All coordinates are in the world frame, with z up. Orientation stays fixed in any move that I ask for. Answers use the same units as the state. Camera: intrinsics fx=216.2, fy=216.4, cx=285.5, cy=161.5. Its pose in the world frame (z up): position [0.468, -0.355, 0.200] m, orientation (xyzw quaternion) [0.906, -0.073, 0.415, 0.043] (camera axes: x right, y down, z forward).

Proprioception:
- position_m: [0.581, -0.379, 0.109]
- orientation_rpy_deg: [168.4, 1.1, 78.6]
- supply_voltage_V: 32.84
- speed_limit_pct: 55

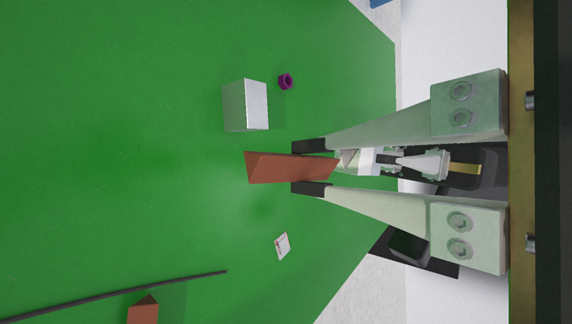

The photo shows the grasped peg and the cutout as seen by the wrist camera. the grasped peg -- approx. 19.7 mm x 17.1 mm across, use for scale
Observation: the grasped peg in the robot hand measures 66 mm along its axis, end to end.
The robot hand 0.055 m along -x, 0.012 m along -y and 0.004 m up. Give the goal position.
[0.526, -0.391, 0.113]

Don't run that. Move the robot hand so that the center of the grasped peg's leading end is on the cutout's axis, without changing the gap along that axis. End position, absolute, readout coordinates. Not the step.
[0.585, -0.370, 0.102]

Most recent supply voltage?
32.84 V
